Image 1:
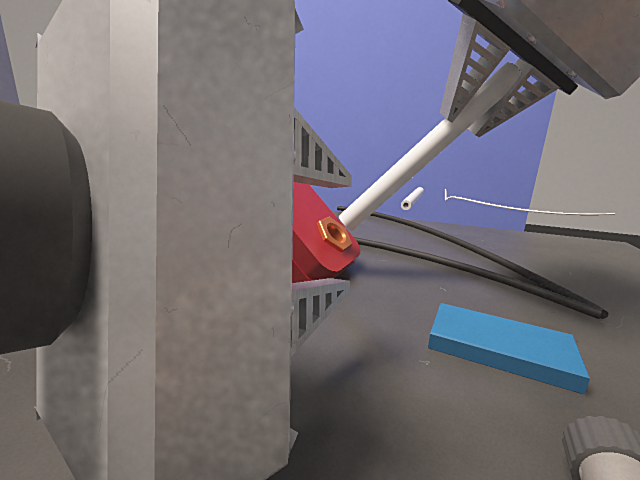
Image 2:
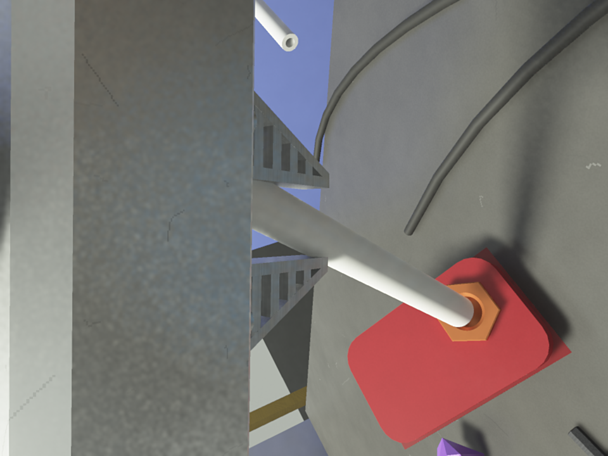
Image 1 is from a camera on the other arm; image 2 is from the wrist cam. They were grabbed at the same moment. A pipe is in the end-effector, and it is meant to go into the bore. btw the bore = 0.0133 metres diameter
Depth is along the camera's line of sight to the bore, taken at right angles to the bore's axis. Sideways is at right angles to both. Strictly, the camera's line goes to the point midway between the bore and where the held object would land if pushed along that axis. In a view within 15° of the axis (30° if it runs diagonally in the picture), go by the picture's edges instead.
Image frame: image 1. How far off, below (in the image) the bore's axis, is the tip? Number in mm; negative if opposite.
0
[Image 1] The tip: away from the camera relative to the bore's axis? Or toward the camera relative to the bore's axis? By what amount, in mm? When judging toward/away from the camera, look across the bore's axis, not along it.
0 mm
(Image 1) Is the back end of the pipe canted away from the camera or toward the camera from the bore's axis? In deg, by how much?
away, 16°
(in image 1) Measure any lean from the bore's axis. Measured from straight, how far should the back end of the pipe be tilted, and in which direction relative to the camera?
16°, toward the camera
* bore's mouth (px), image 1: x=336, y=232
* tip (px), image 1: x=345, y=223
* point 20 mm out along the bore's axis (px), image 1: x=356, y=212
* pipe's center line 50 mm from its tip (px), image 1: x=406, y=168
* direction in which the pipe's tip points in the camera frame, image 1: [-0.72, 0.65, 0.24]
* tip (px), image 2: x=458, y=311
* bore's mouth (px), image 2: x=465, y=311
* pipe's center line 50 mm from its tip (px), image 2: x=390, y=274
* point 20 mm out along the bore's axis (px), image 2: x=450, y=310
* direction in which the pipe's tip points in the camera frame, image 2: [0.68, 0.37, 0.64]
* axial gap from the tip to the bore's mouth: 9 mm
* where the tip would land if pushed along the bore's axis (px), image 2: x=465, y=311
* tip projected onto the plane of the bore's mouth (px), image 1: x=336, y=232
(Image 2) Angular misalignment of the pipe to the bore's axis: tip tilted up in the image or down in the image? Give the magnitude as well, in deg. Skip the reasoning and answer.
down, 12°
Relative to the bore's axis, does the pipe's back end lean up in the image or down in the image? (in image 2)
up
